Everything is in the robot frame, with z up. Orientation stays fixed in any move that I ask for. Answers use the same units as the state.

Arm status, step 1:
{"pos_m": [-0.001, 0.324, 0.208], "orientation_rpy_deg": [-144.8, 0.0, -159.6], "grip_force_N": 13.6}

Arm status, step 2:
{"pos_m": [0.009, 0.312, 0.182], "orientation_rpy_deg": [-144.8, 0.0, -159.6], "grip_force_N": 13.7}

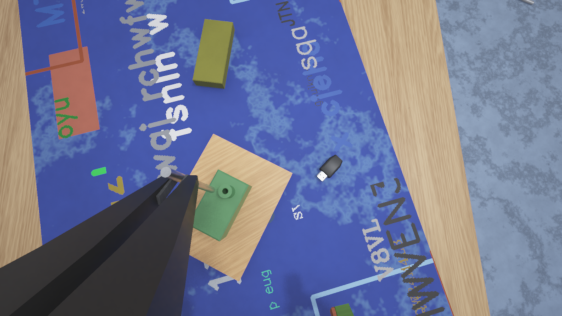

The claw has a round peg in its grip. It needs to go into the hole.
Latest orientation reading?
[-144.8, 0.0, -159.6]
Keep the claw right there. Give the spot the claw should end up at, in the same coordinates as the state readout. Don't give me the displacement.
[0.009, 0.312, 0.182]
